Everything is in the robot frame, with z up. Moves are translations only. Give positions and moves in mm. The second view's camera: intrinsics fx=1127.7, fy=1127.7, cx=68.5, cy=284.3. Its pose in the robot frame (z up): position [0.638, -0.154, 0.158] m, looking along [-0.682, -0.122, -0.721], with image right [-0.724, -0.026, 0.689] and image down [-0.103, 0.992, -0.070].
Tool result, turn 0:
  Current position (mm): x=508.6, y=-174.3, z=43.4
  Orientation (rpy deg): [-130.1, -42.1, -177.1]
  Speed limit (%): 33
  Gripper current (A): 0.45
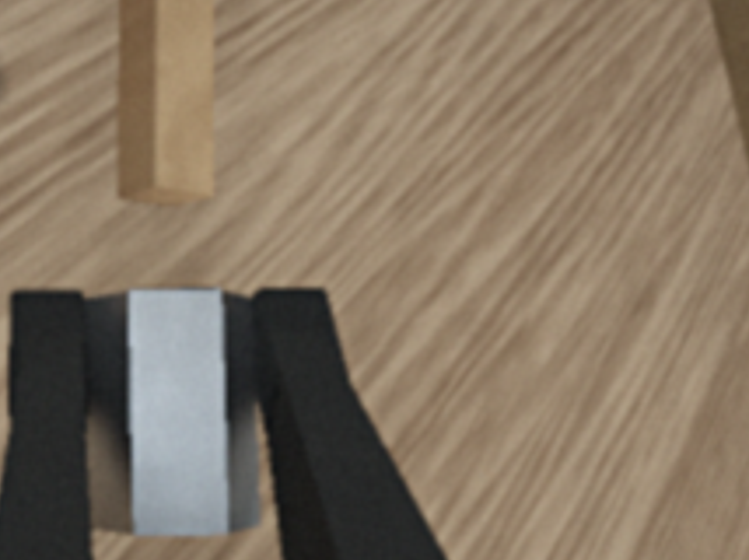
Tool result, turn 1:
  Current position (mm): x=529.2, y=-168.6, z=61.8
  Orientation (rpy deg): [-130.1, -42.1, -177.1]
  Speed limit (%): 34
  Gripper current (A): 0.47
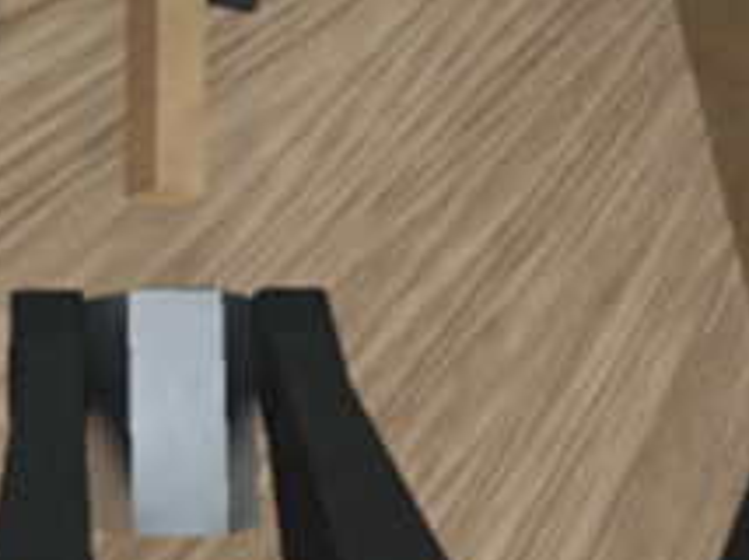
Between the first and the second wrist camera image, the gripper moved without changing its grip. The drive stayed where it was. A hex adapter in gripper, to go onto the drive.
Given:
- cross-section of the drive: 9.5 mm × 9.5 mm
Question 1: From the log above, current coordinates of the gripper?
x=529.2, y=-168.6, z=61.8

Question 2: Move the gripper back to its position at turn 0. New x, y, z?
x=508.6, y=-174.3, z=43.4
